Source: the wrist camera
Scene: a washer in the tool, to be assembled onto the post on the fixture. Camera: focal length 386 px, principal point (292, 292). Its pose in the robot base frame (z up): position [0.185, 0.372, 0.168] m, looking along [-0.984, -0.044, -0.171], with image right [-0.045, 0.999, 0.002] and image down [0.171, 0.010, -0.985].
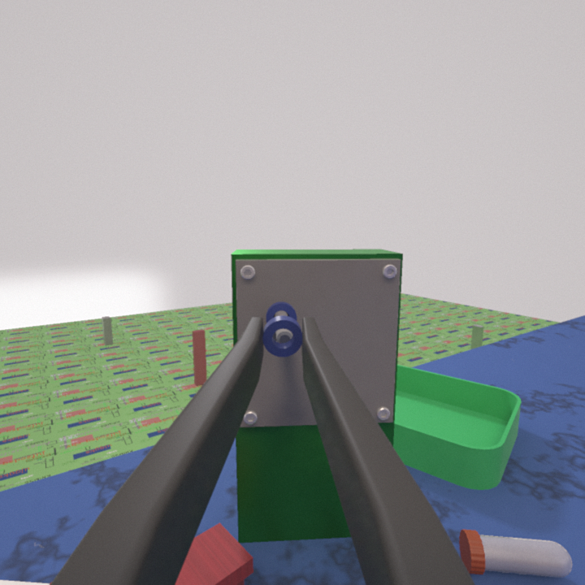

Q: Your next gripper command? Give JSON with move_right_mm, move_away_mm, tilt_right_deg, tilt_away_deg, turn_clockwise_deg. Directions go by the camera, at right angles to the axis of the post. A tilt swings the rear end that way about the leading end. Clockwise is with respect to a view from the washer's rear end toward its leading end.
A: {"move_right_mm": 0.5, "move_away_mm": 3.3, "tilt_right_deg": 1, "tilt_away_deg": -6, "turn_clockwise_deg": 0}
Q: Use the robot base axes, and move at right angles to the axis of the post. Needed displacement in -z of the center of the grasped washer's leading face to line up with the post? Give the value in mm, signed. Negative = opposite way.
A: 3.2
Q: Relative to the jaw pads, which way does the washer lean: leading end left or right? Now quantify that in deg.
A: 4° left
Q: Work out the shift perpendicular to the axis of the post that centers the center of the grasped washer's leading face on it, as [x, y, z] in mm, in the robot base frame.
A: [-0.1, 1.0, -3.2]
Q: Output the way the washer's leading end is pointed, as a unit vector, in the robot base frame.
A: [-0.99, -0.11, 0.11]
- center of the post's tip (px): (284, 340)
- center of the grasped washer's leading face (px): (282, 333)
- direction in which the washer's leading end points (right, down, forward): [-0.06, -0.28, 0.96]
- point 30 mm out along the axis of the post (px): (289, 369)
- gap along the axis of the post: 2.5 mm
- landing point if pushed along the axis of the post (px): (282, 331)
